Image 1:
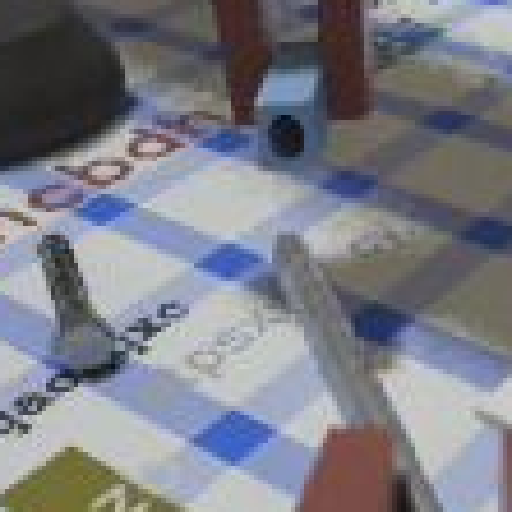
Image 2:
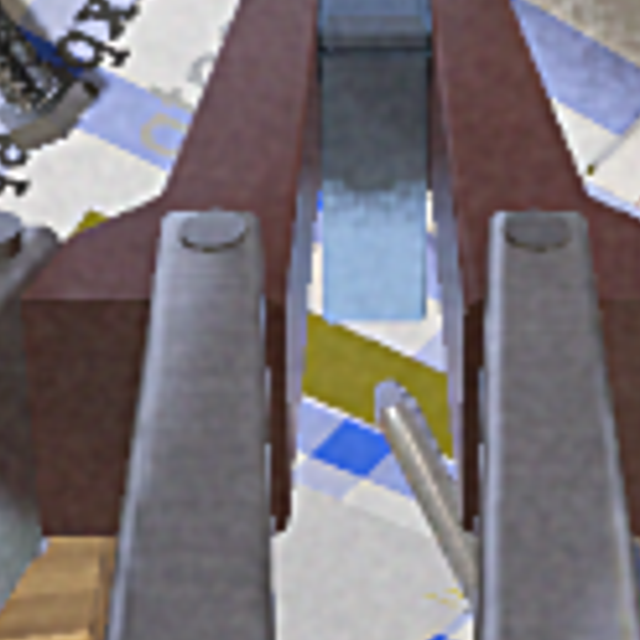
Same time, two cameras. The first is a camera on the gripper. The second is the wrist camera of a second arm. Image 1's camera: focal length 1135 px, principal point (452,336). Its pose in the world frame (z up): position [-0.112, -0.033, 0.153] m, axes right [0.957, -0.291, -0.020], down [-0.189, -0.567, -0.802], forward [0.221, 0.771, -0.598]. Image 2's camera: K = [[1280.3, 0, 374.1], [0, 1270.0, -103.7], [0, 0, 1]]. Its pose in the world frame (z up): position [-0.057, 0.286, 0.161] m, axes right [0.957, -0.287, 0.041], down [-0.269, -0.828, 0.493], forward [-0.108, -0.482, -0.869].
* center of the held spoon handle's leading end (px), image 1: (284,244)
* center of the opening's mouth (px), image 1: (286,137)
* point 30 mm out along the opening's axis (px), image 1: (265,203)
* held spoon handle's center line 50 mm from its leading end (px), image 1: (357,392)
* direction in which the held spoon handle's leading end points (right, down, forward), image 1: [-0.33, -0.50, 0.80]
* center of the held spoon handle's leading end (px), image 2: (387,394)
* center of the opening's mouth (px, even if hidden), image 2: (374,279)
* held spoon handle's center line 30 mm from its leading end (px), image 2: (456,534)
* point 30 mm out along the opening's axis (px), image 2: (374,456)
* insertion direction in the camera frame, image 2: [0.00, -0.90, -0.43]
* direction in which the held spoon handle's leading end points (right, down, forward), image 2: [-0.33, -0.85, -0.42]
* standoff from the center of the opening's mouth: 28.5 mm
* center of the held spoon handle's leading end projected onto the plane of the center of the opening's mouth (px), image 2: (388,229)
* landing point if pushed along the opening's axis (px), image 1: (301,178)
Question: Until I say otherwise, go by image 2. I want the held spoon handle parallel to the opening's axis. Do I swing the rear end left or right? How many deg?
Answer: left, 19.6 deg
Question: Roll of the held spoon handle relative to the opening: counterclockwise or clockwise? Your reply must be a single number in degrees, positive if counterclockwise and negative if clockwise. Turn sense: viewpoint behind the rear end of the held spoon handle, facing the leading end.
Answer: -22.4
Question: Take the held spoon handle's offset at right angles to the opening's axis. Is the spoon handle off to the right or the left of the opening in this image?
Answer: The right
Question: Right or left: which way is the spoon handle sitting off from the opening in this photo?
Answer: right
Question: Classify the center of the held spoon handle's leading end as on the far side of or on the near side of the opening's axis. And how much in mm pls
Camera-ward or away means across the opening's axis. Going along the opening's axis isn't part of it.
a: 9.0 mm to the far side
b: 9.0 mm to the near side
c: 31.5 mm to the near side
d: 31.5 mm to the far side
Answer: a
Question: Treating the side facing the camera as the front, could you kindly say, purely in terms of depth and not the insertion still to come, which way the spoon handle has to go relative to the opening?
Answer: Toward the front
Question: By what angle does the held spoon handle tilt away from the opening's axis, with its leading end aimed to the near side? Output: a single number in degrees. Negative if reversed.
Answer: +0.8
